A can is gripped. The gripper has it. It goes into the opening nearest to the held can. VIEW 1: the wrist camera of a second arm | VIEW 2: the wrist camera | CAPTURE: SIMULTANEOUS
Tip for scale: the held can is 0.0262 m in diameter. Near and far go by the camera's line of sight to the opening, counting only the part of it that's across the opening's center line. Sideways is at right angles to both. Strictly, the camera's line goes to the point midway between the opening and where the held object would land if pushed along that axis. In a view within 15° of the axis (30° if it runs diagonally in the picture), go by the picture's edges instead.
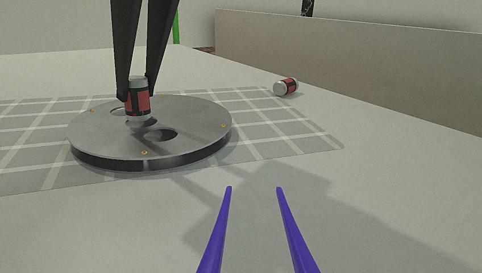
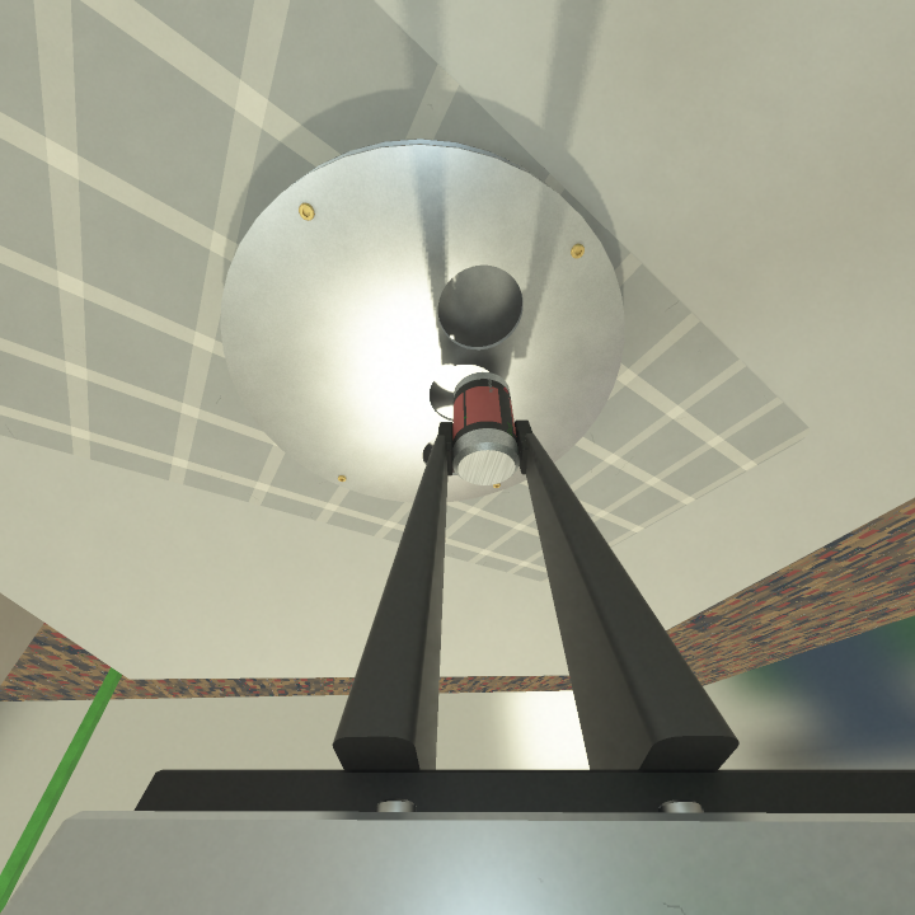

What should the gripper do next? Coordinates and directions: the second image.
Swing the can's back end 4.2° to the right and 3.2° toward the viewer, pivoting on its leading end. Shift the can 8 mm to the left and 6 mm away from the viewer. Then push it straight in.

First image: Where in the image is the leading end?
(138, 118)

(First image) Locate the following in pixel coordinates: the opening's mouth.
(141, 121)

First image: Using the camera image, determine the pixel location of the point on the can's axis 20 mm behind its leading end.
(137, 100)

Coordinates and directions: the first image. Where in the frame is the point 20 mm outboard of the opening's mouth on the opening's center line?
(139, 105)

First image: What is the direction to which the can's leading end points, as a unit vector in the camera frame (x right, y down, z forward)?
[-0.03, 0.93, 0.36]

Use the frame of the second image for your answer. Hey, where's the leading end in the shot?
(481, 392)

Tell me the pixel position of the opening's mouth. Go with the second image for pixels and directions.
(464, 395)

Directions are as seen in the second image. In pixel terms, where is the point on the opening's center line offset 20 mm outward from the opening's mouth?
(467, 421)

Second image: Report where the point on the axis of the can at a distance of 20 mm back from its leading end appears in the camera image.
(483, 422)

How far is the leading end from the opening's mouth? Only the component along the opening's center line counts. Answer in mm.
8 mm

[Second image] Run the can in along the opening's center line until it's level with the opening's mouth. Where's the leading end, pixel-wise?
(479, 382)

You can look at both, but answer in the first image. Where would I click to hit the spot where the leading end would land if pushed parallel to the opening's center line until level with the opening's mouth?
(139, 125)

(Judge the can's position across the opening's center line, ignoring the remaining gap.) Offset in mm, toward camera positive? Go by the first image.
10 mm

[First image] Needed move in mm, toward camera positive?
-10 mm
